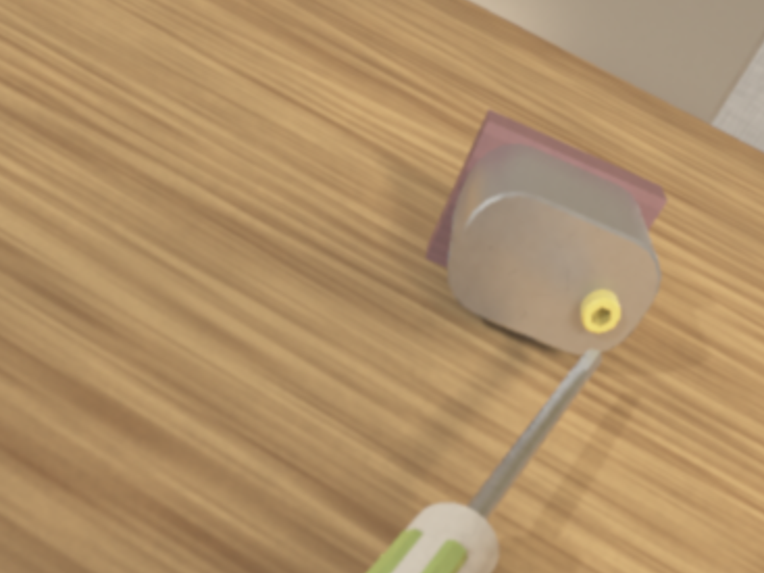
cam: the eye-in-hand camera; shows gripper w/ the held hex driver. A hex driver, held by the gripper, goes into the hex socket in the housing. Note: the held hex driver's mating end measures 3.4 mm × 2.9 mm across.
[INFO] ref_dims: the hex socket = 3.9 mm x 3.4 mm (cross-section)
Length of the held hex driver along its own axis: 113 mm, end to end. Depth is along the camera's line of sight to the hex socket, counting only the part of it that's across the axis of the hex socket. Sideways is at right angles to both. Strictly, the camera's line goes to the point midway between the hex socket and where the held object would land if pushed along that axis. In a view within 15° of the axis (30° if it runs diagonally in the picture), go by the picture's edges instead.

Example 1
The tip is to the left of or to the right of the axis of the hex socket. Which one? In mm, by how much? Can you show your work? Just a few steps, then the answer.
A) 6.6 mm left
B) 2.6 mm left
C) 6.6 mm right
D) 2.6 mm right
Tip at [593, 357], hex socket at [601, 316]
Gap along the axis ≈ 11.8 mm
Pushed straight in, it lands at [588, 327]
Its miss has a component of 15.0 px to the left
Scale that way ≈ 5.88 px/mm
Offset = 15.0 / 5.88 = 2.6 mm
Answer: B

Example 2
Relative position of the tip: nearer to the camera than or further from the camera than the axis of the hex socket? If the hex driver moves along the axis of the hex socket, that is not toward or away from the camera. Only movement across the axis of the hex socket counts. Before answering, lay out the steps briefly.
Tip at [593, 357], hex socket at [601, 316]
Gap along the axis ≈ 11.8 mm
Pushed straight in, it lands at [588, 327]
Its miss has a component of 6.3 px further from the camera
Scale that way ≈ 4.98 px/mm
Offset = 6.3 / 4.98 = 1.3 mm
Answer: Further

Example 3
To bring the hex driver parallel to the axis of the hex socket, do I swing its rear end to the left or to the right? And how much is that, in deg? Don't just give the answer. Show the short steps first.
Tip at [593, 357]
50 mm back along its center line: [501, 481]
If it were straight, that would be at [624, 537]
The difference has a component of 108.3 px to the left
At about 7.96 px/mm, that's 108.3 / 7.96 = 13.6 mm
Its rear end leans asin(13.6 / 50) = 16° that way, so its tip points to the right
Answer: 16 deg right

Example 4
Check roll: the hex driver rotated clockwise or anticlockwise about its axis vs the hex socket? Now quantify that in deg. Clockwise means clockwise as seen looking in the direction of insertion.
Unclear from this view: somewhere between 11 deg clockwise and 18 deg anticlockwise. I'd look again from closer, or from another side.

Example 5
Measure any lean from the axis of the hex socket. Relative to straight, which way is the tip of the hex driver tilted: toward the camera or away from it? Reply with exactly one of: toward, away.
away

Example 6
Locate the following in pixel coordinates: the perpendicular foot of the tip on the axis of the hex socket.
[607, 346]
